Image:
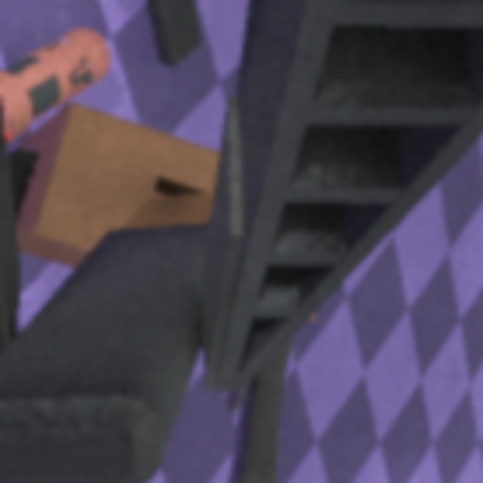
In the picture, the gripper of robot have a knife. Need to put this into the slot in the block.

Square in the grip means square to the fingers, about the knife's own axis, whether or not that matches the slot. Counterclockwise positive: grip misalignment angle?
+6°

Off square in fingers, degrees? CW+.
-6°

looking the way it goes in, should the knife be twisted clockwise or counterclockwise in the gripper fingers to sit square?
clockwise

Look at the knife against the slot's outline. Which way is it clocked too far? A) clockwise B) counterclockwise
B

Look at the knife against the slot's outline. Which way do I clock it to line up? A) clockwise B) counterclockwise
A

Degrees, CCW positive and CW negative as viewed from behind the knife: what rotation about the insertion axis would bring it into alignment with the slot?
-23°

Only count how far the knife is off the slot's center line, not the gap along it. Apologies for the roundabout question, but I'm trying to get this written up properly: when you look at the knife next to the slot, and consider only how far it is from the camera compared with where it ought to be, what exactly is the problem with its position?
It's too close to the camera

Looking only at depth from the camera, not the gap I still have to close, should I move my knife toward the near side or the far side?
Toward the far side.

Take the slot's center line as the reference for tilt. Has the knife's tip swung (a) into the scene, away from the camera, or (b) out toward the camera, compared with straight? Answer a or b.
a

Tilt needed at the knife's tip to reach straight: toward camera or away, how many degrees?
Toward, 23°

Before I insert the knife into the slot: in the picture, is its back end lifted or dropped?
Dropped

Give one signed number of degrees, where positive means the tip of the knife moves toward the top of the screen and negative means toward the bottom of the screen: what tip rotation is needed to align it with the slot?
-8

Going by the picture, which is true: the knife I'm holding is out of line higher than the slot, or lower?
higher

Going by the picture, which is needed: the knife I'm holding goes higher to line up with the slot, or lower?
lower

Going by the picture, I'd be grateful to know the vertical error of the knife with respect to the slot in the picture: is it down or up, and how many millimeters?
Up, 1.0 mm
